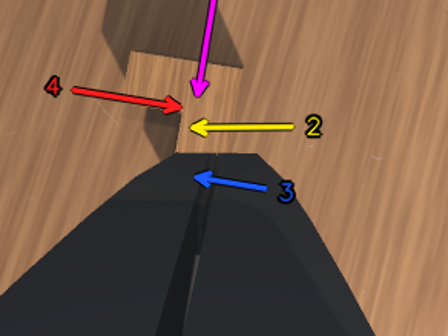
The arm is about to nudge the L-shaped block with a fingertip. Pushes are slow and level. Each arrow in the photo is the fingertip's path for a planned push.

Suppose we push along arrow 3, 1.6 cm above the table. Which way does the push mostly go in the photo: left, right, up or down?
left

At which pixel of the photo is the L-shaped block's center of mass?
[193, 116]

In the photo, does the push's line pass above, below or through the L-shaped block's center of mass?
Below it

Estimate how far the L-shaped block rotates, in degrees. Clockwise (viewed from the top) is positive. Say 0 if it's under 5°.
27
